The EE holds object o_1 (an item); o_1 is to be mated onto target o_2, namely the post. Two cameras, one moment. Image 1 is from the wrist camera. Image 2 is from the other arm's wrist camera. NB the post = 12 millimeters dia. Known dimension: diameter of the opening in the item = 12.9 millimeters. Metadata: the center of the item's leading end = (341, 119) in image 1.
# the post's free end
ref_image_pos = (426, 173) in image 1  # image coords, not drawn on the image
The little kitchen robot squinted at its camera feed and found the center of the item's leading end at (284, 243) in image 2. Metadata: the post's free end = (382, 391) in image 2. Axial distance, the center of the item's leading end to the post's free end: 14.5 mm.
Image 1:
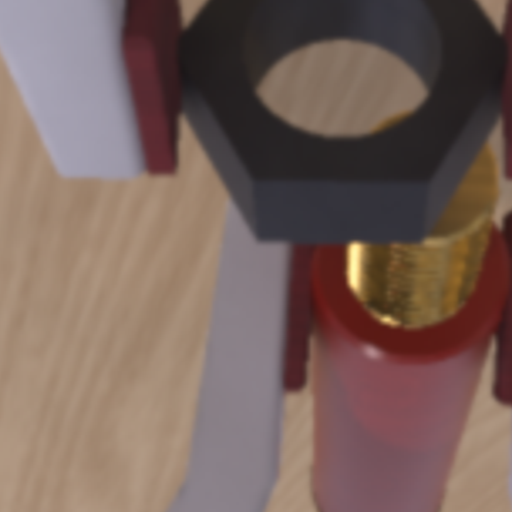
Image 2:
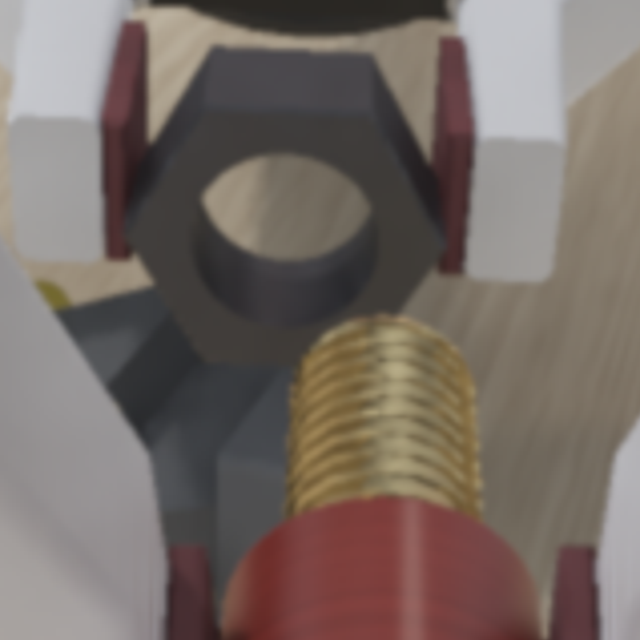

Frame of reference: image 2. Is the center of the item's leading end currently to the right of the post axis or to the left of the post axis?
left

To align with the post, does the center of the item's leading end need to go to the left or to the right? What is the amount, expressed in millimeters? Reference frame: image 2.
right, 7 mm

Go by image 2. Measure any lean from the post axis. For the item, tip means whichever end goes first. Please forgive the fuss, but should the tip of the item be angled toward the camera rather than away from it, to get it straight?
No

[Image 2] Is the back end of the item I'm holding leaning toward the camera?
No.

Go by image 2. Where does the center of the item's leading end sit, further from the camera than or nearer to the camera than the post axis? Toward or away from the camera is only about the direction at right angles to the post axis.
nearer

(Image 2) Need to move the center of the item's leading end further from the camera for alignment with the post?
yes

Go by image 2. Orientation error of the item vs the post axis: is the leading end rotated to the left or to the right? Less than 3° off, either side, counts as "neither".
neither
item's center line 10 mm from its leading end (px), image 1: (342, 49)
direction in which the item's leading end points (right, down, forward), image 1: [-0.02, 0.50, 0.87]
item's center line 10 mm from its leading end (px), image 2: (288, 179)
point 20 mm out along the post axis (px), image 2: (382, 231)
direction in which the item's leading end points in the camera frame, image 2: [0.01, 0.64, -0.77]
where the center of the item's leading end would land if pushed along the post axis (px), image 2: (277, 362)
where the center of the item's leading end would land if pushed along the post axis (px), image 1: (339, 194)

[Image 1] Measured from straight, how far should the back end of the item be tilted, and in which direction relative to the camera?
3°, toward the camera

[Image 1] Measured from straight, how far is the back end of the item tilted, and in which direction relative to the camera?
3°, away from the camera
